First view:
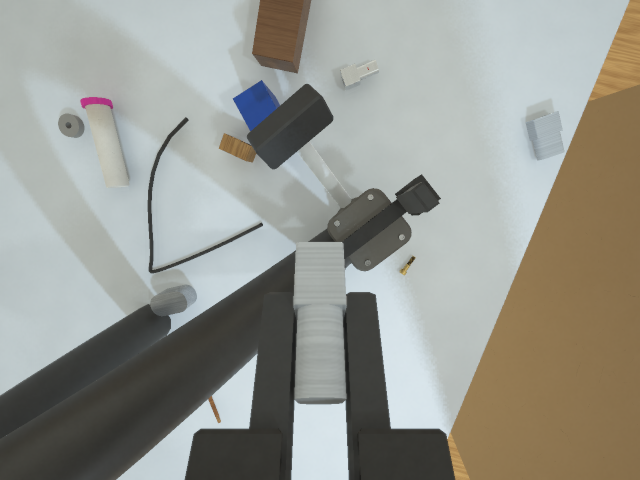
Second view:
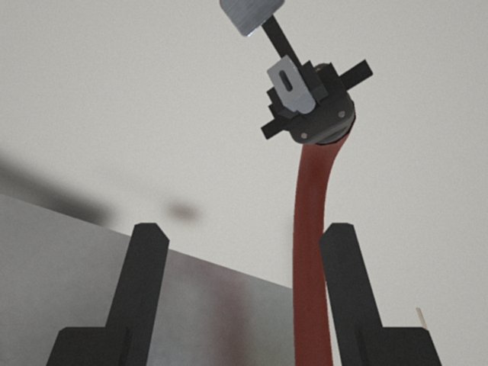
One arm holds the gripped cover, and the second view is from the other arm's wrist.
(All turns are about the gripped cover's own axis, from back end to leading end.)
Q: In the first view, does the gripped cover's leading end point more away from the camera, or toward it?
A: away

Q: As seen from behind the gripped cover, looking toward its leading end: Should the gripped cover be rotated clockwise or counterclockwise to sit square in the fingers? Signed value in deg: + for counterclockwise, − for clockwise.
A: 0
